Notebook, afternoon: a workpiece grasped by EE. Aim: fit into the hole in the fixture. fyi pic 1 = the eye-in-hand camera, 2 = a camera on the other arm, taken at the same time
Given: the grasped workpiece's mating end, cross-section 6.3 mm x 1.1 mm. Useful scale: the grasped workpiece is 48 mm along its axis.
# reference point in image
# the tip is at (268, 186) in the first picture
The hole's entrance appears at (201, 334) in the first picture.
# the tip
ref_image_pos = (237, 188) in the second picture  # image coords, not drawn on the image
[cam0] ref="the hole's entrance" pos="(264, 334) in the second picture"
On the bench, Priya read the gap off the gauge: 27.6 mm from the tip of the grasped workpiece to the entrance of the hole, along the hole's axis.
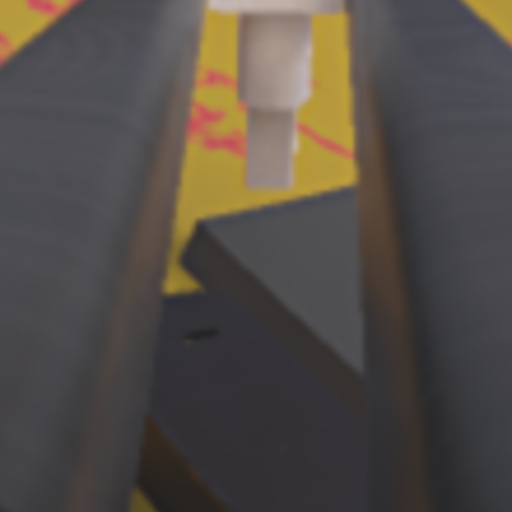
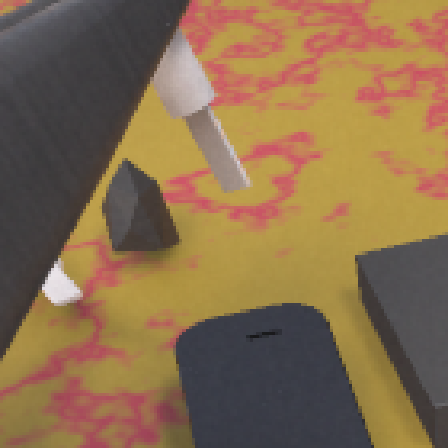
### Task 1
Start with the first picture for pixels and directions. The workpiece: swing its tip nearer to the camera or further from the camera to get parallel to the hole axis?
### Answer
Nearer

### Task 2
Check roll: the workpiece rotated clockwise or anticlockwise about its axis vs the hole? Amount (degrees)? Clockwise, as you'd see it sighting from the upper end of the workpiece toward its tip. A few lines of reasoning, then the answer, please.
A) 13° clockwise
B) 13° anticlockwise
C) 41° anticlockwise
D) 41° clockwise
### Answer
Across its tip, its midline runs from (245, 185) to (291, 187)
Matched to the hole, that would run from (250, 194) to (286, 178)
So it's rolled about 41° clockwise
Answer: D
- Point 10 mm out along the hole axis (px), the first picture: (226, 286)
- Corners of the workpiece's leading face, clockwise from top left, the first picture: (245, 183), (291, 184), (291, 189), (244, 188)
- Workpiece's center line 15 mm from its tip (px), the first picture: (272, 94)
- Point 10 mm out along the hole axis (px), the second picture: (255, 285)
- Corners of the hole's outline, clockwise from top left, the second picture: (246, 336), (280, 329), (282, 333), (247, 340)
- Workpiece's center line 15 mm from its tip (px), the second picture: (192, 105)
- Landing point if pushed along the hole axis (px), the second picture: (263, 331)
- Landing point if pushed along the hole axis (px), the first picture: (197, 329)
